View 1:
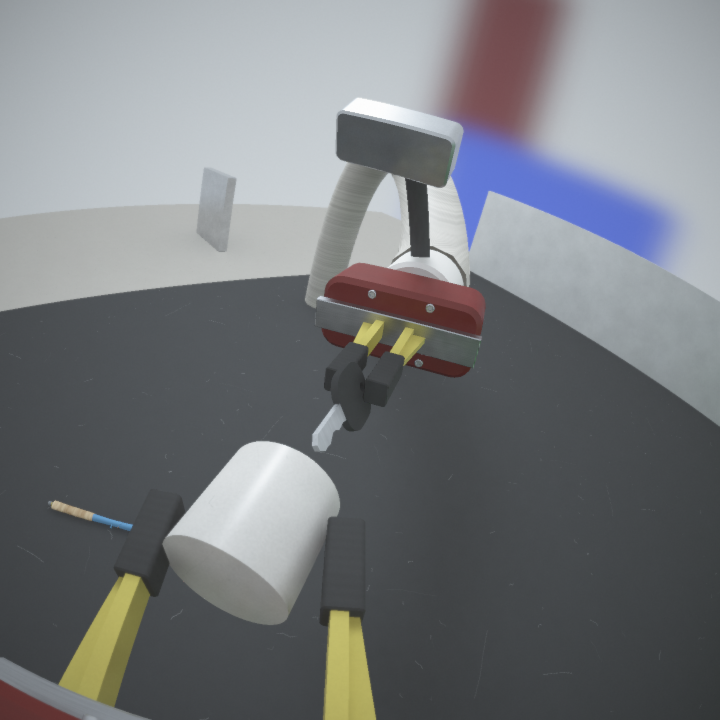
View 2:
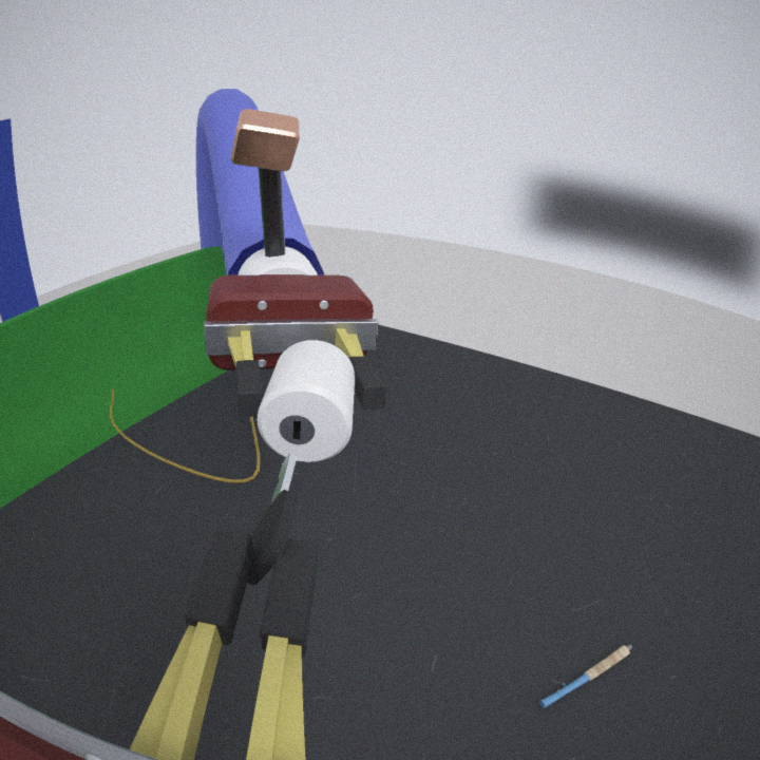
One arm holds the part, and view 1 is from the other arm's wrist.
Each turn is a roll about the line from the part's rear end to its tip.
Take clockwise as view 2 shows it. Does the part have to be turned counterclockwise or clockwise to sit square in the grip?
counterclockwise
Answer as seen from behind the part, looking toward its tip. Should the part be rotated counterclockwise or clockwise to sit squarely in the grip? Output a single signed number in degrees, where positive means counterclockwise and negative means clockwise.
27.1
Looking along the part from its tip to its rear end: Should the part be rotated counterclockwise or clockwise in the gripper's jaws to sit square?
clockwise
